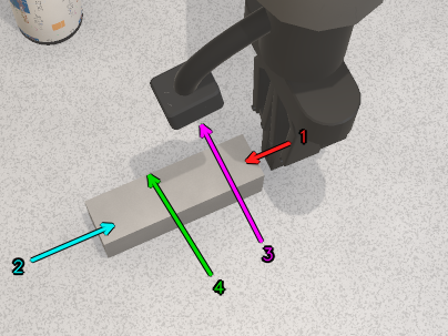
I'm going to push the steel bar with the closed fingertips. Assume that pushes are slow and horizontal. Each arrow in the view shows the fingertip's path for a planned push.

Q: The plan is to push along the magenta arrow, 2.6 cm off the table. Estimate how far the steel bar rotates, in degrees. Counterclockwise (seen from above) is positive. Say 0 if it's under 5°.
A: 49
